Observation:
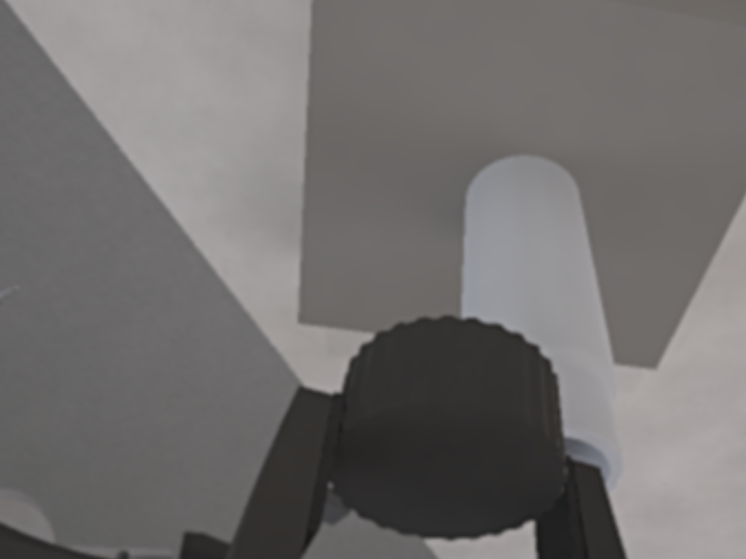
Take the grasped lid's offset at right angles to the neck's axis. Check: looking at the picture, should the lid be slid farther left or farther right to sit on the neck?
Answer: Farther right
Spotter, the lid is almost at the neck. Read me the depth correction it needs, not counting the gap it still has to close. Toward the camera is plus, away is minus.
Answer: -34.9 mm
